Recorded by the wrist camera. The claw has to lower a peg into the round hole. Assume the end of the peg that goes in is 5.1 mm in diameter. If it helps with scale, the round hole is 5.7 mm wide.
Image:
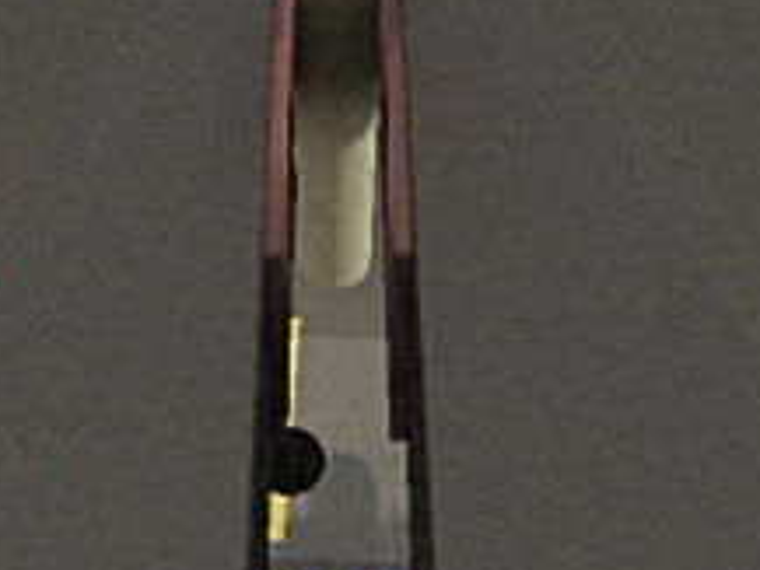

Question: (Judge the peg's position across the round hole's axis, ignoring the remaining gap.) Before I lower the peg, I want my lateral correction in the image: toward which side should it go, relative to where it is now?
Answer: The left.

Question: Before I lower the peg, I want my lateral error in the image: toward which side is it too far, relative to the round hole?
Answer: The right.

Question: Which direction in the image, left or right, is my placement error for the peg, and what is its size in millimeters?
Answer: Right, 3.7 mm

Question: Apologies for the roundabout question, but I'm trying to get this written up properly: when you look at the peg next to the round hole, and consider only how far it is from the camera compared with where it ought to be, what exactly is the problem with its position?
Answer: It's too far from the camera

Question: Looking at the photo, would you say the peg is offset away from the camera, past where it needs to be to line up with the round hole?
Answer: Yes

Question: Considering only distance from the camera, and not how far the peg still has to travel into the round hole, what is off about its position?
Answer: It is too far from the camera
